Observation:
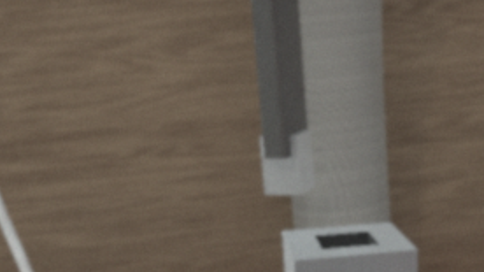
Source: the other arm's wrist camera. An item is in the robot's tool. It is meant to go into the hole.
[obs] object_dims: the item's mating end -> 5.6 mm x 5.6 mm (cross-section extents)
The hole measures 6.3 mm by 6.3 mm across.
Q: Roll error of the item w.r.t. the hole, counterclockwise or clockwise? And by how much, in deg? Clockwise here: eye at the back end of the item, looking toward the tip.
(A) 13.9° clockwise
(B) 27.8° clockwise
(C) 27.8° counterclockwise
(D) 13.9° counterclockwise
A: B
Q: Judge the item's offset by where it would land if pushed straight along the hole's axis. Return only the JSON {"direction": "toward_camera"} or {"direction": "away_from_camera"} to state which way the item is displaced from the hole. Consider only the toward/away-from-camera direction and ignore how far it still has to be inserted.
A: {"direction": "away_from_camera"}
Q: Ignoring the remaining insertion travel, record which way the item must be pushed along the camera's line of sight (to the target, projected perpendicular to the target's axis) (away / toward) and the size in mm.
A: Toward, 28 mm
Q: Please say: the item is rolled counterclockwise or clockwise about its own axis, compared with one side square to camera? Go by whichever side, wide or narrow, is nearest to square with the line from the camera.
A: Clockwise
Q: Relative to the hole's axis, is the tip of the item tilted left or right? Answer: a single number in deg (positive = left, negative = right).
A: -0.9
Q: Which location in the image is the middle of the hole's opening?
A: (346, 239)
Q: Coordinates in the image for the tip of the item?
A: (290, 191)
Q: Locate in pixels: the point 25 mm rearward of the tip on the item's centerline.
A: (276, 13)
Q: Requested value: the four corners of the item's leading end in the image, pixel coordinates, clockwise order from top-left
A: (264, 195), (280, 187), (314, 187), (301, 195)
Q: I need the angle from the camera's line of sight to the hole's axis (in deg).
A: 75.5°
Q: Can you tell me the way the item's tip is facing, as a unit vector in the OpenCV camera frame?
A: [0.05, 0.97, 0.24]
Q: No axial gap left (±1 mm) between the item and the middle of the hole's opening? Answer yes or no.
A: Yes
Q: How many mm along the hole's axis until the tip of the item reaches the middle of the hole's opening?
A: 0 mm
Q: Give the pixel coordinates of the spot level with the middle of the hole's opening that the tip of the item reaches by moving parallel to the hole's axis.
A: (290, 194)
